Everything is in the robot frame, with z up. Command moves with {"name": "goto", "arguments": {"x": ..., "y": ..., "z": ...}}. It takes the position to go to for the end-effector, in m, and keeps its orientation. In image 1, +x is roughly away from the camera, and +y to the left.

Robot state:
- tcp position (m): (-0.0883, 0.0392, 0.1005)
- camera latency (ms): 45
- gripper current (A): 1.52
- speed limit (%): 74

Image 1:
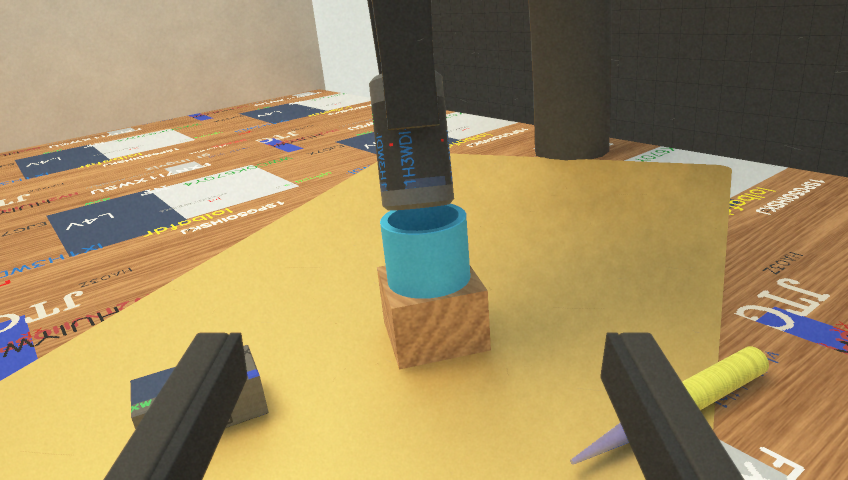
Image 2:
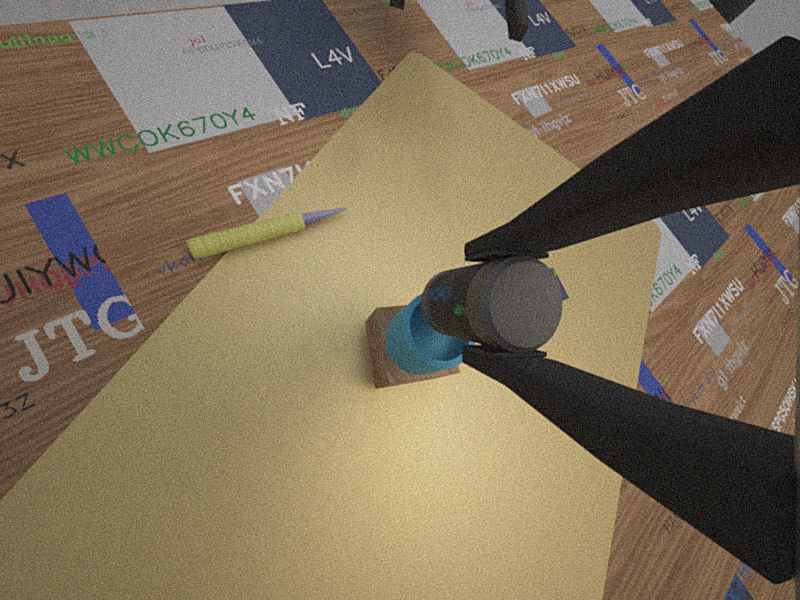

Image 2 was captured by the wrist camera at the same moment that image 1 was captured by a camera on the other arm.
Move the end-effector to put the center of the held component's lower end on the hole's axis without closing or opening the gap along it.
{"name": "goto", "arguments": {"x": -0.0781, "y": 0.0387, "z": 0.1005}}
